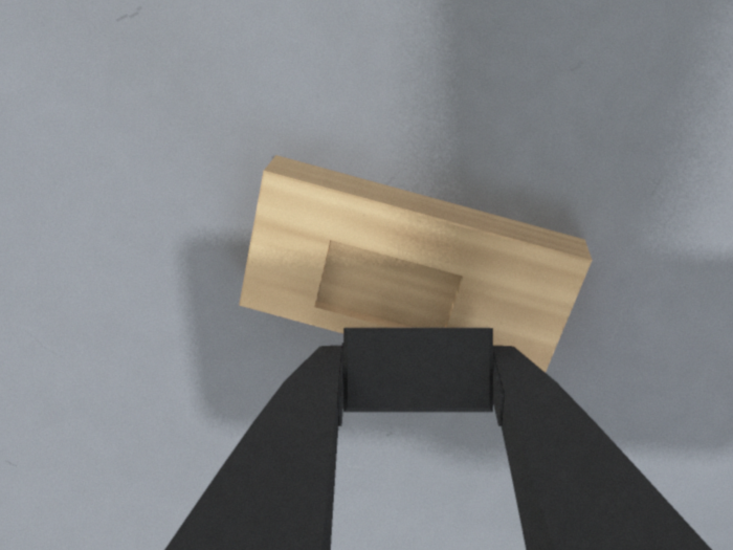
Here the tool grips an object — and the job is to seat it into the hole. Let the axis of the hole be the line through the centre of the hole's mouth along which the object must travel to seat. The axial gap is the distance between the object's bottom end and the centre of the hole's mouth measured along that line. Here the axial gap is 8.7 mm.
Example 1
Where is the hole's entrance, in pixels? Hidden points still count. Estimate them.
x=387, y=292
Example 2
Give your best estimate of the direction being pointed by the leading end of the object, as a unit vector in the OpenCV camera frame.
[0.00, 0.03, 1.00]
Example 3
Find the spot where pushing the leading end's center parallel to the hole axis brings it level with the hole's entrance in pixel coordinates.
x=416, y=346
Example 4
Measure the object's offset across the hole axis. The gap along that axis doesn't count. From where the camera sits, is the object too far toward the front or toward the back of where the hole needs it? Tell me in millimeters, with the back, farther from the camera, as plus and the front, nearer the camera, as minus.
+13.6 mm
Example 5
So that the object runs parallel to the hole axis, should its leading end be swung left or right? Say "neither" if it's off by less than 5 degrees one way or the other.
neither
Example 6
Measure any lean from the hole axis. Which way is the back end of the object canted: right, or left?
It's canted right.
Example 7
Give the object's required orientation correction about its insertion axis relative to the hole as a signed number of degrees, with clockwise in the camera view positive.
15°
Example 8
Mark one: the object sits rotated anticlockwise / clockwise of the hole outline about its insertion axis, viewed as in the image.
anticlockwise
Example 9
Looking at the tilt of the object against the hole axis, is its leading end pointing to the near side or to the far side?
Far side
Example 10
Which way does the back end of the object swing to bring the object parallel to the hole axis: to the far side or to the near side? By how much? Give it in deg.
29 degrees to the far side
